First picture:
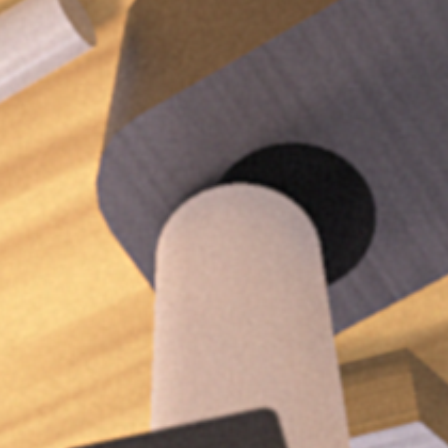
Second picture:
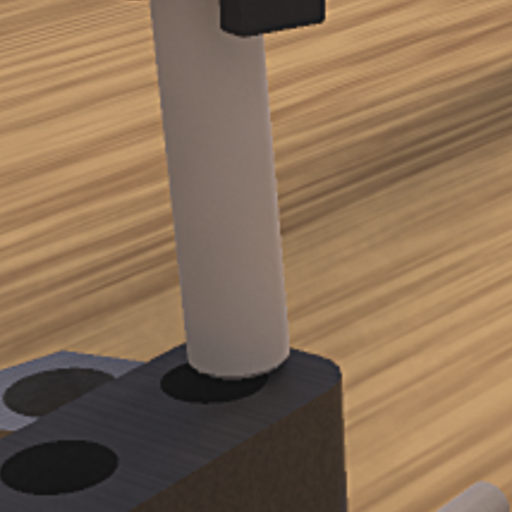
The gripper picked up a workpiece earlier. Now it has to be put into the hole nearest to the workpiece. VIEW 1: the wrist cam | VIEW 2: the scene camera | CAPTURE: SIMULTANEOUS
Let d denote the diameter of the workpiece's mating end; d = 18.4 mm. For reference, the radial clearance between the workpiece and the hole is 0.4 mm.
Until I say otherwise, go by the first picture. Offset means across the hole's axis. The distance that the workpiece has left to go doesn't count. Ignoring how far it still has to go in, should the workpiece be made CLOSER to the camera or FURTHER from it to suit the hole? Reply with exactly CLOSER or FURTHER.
CLOSER
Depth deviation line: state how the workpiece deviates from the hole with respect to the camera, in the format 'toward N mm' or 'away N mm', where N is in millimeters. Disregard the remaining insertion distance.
away 3.5 mm
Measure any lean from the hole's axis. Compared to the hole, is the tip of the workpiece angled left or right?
Left.
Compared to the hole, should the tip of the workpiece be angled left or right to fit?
Right.
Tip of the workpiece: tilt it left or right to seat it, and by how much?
Right by 2°
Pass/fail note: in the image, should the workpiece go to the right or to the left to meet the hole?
To the right
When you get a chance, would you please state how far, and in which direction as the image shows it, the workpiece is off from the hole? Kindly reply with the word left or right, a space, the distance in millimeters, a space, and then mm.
left 6.2 mm
